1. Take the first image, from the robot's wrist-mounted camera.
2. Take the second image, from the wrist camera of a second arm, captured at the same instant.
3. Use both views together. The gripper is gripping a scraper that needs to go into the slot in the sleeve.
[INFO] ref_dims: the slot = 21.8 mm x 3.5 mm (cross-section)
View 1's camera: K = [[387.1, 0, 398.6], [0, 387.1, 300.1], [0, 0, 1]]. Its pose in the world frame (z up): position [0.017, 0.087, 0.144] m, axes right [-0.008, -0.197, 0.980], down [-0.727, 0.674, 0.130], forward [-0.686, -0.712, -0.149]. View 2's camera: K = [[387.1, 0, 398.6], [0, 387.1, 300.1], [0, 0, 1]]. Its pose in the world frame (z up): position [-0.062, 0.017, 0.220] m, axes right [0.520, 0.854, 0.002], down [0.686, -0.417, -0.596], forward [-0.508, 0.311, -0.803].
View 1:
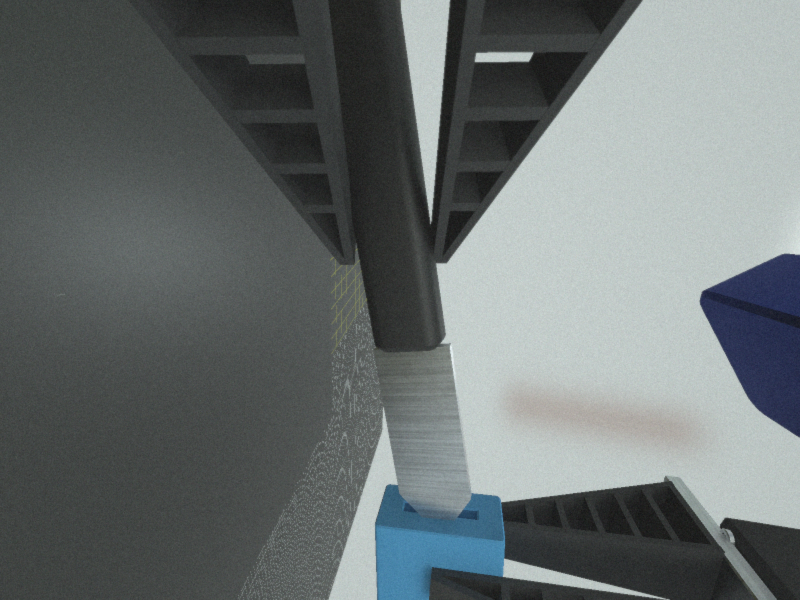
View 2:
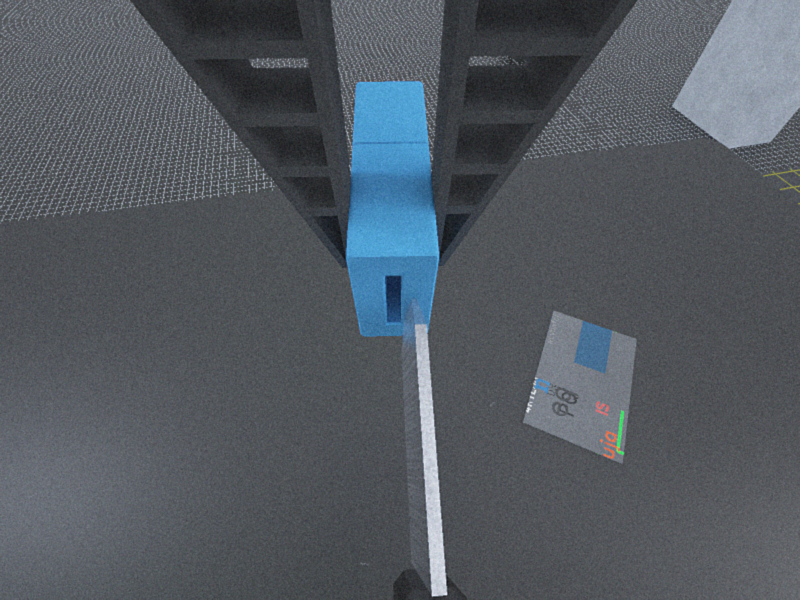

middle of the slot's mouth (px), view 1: (440, 509)
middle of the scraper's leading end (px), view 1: (438, 517)
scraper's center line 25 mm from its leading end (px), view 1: (426, 440)
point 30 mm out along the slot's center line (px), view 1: (441, 418)
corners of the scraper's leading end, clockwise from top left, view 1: (423, 514), (455, 517), (454, 520), (422, 517)
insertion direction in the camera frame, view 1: [0.01, 0.97, 0.22]
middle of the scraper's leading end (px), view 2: (410, 306)
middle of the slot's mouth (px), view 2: (393, 302)
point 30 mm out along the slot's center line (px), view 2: (396, 437)
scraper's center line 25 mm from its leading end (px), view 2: (417, 418)
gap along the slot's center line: 0.8 mm
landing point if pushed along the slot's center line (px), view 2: (410, 302)
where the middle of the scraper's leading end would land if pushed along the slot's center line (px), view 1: (438, 519)

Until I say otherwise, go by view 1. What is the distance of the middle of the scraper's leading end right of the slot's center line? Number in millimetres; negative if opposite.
-0.4

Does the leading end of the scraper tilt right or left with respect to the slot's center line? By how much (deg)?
8° right

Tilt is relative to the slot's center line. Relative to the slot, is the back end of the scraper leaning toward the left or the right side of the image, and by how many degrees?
Toward the left side, 8 degrees

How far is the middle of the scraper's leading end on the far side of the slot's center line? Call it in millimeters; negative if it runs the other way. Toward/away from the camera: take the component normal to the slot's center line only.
-3.9

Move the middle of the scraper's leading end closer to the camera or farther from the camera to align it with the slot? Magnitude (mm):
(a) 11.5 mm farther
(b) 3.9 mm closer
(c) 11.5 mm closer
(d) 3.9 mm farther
d

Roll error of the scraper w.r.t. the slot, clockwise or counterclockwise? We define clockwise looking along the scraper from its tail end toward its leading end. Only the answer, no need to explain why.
clockwise

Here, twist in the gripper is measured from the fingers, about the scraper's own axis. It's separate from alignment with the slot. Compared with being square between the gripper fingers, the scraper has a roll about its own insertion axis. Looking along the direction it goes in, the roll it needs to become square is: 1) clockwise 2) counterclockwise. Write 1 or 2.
2

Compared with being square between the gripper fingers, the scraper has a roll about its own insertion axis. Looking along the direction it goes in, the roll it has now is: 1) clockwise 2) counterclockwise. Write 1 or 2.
1
